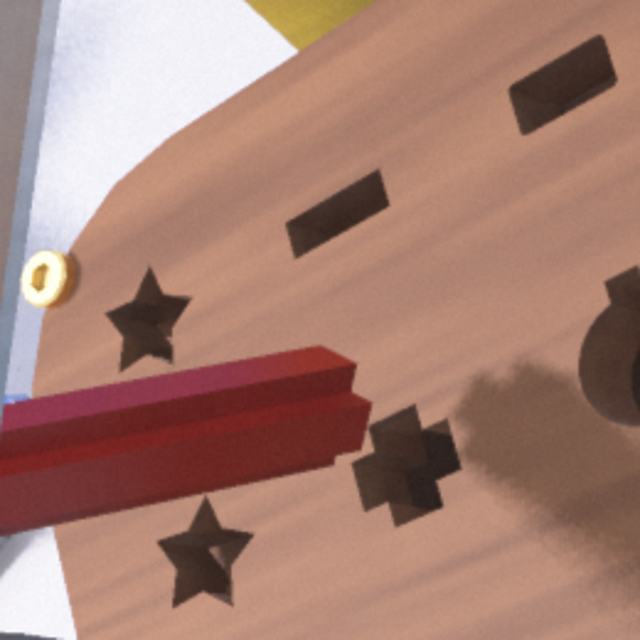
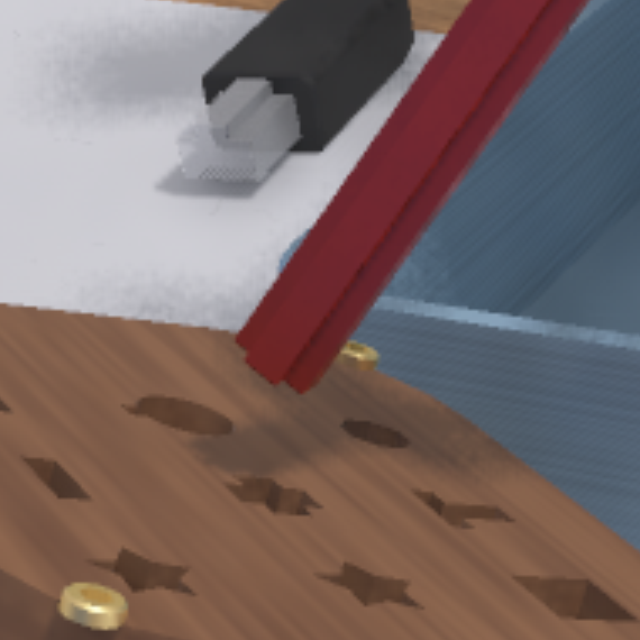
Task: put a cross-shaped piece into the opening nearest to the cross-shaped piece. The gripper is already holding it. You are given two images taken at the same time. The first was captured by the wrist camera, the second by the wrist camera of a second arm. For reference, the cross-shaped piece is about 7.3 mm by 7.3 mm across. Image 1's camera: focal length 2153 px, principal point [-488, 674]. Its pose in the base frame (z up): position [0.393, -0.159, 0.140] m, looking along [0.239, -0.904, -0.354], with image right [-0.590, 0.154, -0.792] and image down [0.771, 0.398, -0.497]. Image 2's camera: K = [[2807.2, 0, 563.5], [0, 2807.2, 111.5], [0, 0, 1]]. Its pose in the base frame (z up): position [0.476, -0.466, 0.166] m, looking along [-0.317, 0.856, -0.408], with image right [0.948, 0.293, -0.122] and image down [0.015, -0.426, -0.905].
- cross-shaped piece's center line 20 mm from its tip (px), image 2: [407, 175]
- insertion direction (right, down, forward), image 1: [0.83, 0.06, 0.56]
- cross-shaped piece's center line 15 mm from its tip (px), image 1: [146, 441]
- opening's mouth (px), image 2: [273, 495]
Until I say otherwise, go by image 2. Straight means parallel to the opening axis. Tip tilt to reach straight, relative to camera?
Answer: 9° toward the camera.
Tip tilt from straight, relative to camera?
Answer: 9° away from the camera.
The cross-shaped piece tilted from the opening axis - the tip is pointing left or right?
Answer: left
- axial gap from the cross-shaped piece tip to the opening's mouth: 10.5 mm
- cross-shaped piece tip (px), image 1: [330, 405]
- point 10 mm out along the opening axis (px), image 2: [306, 382]
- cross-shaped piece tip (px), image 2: [274, 364]
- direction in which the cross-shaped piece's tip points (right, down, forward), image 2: [-0.56, 0.78, 0.27]
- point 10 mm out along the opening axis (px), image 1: [314, 448]
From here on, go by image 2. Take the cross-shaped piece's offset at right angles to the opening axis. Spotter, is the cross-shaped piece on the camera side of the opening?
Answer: No
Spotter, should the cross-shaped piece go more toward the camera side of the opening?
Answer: Yes
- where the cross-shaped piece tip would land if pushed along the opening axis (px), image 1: [425, 425]
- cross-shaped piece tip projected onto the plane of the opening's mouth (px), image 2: [239, 483]
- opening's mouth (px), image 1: [405, 465]
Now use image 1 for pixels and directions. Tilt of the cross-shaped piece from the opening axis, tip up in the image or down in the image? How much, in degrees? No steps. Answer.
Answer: 18° up
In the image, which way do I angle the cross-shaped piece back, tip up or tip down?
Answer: Tip down
